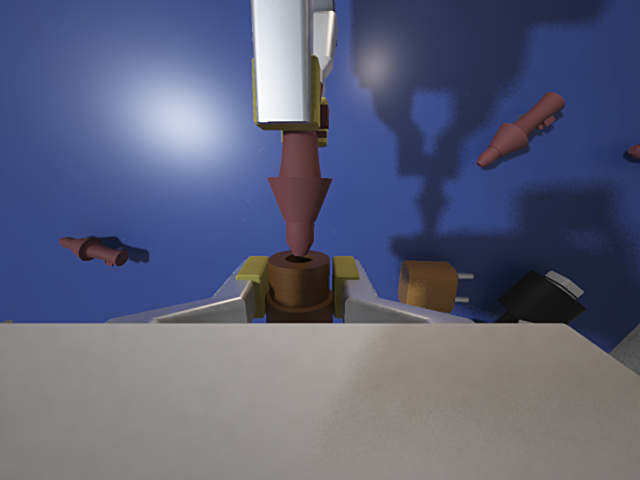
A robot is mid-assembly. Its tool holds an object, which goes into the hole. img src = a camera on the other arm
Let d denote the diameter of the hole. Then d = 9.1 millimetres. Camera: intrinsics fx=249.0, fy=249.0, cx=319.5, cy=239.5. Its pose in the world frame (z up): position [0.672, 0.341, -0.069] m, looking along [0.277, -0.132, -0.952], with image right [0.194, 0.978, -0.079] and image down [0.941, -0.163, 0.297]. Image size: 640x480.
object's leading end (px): (300, 254)
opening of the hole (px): (299, 258)
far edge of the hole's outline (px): (299, 253)
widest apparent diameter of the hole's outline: 29 px
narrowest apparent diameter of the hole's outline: 9 px
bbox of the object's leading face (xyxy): [293, 252, 307, 256]
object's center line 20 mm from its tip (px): (300, 191)
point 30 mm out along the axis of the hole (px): (298, 159)
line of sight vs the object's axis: 75°
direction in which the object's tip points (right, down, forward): [-0.02, 0.98, 0.20]
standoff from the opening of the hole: 0.8 mm
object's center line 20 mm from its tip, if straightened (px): (299, 191)
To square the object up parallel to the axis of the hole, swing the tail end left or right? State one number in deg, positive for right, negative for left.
-1
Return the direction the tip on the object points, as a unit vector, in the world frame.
[0.97, -0.20, 0.10]
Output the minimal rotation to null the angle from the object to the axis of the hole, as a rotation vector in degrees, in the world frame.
[0, 2, 0]
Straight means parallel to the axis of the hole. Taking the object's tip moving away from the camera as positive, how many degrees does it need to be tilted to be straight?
2°
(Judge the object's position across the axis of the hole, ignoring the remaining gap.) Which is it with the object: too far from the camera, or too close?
Too far from the camera, 1.6 mm.
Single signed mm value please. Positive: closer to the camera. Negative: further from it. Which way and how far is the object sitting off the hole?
-1.6
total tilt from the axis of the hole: 2°
